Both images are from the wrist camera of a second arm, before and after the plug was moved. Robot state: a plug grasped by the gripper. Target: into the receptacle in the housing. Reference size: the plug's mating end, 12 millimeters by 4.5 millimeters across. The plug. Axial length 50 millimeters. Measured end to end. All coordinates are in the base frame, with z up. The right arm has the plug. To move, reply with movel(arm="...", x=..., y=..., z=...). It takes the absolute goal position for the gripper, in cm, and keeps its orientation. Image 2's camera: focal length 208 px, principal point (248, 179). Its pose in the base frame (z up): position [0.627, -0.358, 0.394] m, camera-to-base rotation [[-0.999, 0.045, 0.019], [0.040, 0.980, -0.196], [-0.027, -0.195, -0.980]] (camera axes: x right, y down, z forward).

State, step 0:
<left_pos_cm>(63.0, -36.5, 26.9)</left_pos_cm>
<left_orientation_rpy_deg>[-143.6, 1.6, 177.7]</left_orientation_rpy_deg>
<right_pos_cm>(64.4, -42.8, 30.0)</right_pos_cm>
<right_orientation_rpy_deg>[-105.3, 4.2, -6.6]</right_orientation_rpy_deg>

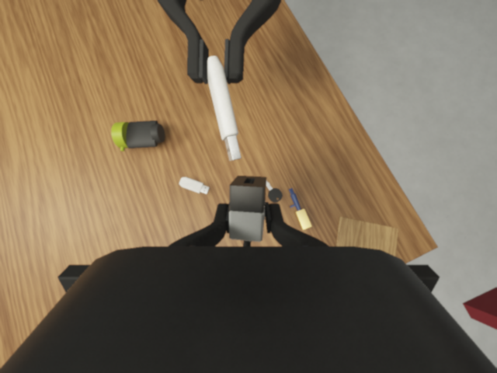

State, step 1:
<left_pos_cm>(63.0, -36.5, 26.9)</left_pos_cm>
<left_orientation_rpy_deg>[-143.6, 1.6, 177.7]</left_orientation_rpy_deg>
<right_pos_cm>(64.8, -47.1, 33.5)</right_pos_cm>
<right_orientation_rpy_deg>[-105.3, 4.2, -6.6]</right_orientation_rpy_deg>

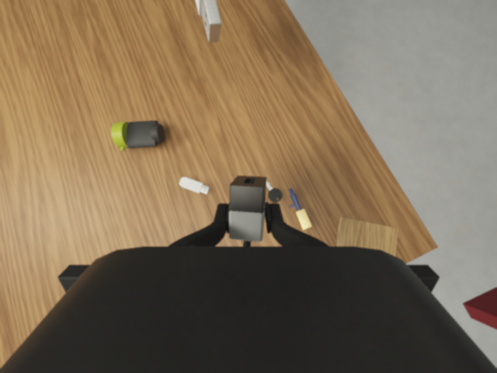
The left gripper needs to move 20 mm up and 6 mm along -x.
movel(arm="left", x=62.4, y=-36.5, z=28.9)

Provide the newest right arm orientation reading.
[-105.3, 4.2, -6.6]
